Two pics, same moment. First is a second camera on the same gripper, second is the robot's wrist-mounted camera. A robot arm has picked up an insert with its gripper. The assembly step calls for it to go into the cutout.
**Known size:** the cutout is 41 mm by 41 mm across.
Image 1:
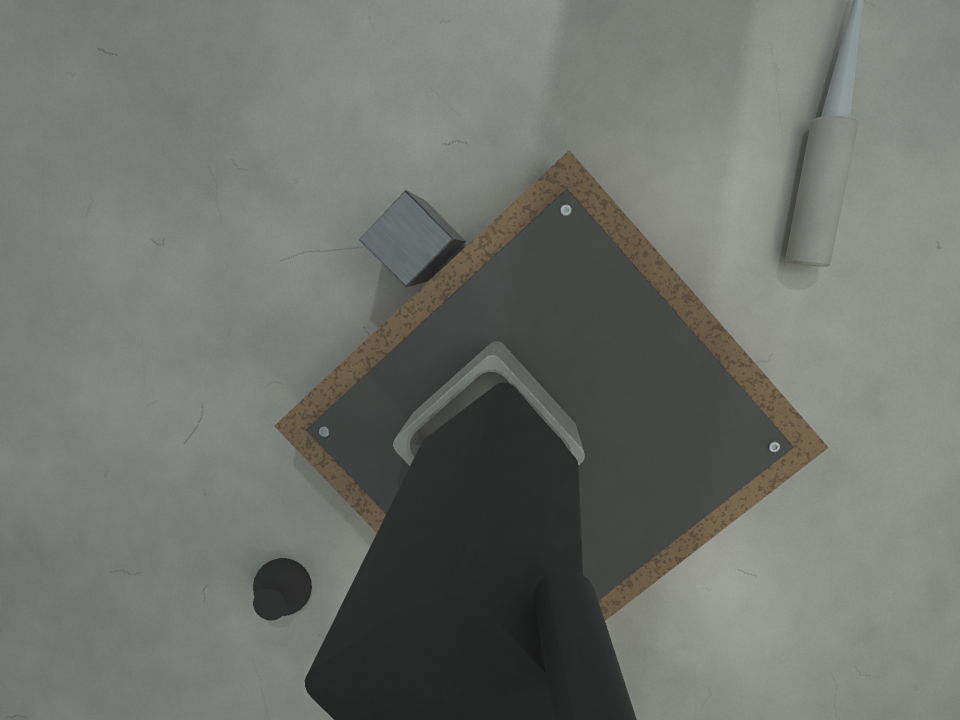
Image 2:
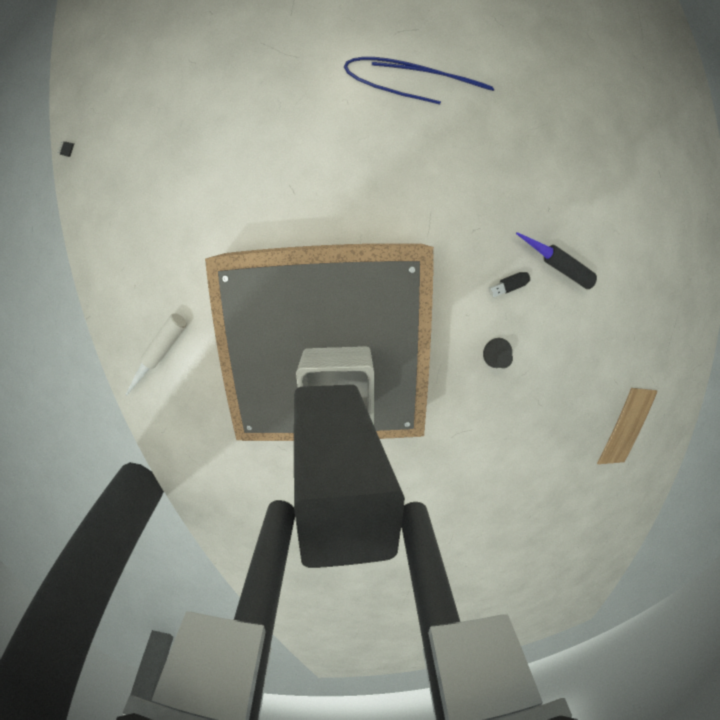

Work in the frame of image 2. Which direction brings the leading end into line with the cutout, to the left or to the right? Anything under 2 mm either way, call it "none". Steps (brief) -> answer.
Leading end at (327, 414), cutout at (336, 402)
Gap along the axis ≈ 15.9 mm
Pushed straight in, it lands at (328, 401)
Its miss has a component of 8.0 px to the left
Scale that way ≈ 1.59 px/mm
Offset = 8.0 / 1.59 = 5.0 mm
Answer: Right

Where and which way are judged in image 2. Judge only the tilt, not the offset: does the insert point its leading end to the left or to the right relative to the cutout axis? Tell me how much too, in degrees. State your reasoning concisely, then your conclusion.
Leading end at (327, 414)
50 mm back along its center line: (336, 463)
If it were straight, that would be at (321, 470)
The difference has a component of 14.2 px to the right
At about 2.17 px/mm, that's 14.2 / 2.17 = 6.5 mm
Its rear end leans asin(6.5 / 50) = 7° that way, so its leading end points to the left
Answer: Left, 7°

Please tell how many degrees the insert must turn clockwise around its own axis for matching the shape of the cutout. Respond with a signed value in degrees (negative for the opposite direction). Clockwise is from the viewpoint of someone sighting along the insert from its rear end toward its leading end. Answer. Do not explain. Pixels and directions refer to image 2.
-3

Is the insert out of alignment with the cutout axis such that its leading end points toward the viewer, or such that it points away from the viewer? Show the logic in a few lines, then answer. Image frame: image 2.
If it were straight, the insert would be seen about 32° from end-on
It's seen about 27° from end-on
Its rear end leans 32 - 27 = 5° toward the viewer, so its leading end points away from the viewer
Answer: Away

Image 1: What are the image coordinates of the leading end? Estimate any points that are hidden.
(498, 456)

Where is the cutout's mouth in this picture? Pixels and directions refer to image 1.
(488, 450)

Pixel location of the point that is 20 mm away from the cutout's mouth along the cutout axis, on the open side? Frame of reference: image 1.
(484, 470)

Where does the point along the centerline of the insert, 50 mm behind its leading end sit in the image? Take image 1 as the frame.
(477, 551)

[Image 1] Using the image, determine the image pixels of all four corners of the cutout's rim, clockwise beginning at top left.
(401, 444), (492, 364), (575, 456), (484, 532)

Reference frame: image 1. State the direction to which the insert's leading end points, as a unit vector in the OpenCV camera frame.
[0.12, -0.30, 0.95]

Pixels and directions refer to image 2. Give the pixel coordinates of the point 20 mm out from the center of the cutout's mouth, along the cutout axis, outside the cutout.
(335, 418)

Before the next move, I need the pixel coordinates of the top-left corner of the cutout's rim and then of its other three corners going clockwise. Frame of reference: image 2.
(301, 373), (368, 371), (369, 428), (307, 429)

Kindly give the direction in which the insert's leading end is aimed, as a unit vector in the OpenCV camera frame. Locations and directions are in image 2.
[-0.16, -0.31, 0.94]

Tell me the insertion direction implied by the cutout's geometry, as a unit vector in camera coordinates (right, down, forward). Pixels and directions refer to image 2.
[-0.02, -0.38, 0.93]

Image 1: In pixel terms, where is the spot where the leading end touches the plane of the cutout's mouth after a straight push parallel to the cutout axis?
(500, 442)

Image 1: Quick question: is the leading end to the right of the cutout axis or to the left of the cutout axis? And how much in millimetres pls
Right, 3.6 mm
